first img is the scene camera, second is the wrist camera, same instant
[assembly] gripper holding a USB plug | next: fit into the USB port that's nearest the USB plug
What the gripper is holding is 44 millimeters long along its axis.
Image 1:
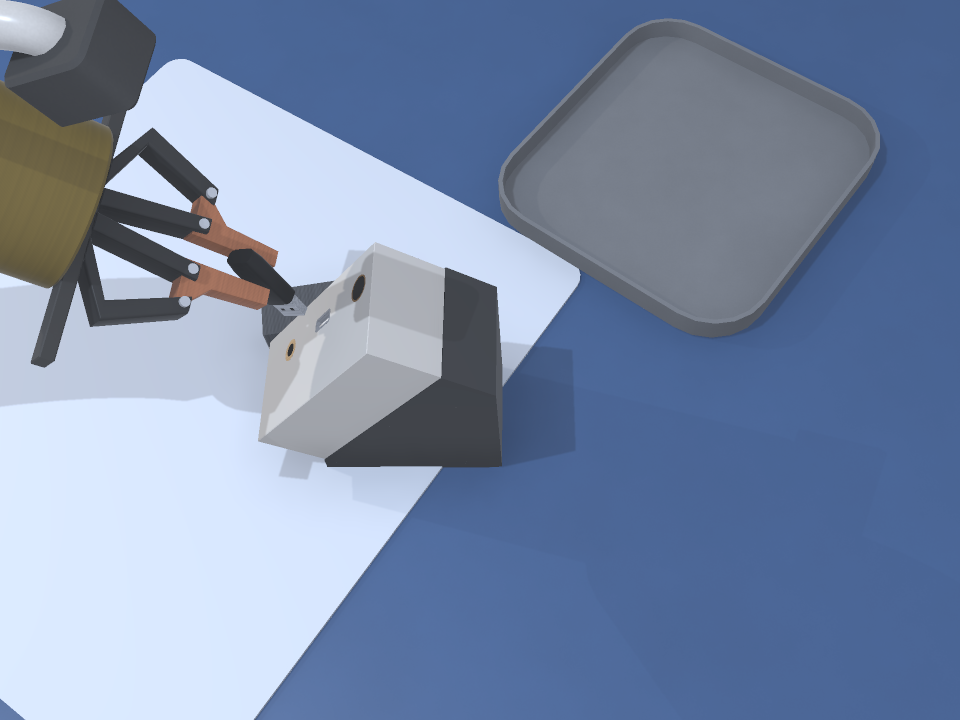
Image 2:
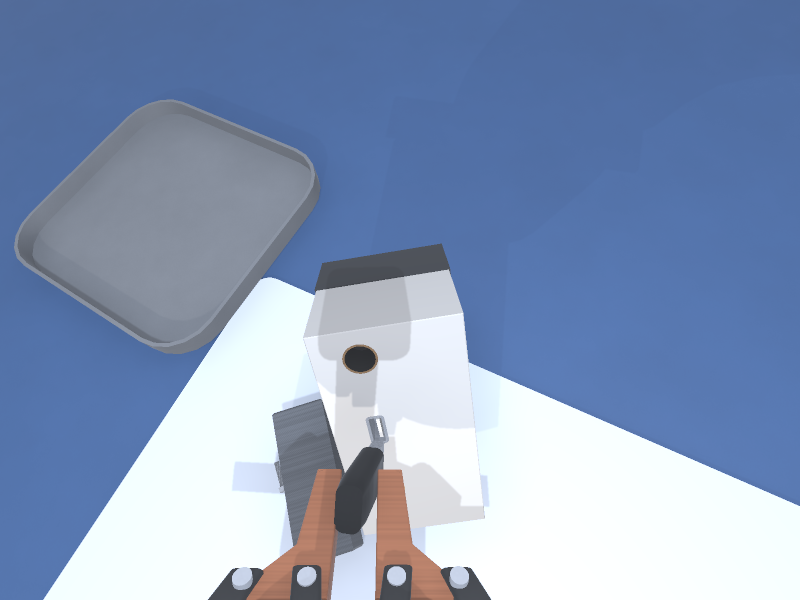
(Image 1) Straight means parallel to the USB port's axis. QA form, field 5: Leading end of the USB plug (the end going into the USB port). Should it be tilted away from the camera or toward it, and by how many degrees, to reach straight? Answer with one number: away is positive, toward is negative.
-24°
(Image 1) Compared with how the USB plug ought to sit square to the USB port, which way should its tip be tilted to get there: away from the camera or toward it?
Toward it
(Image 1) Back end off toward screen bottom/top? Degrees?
Toward screen top, 20°
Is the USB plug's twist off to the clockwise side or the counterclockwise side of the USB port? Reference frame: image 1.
clockwise
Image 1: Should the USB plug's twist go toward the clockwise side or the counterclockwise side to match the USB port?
counterclockwise
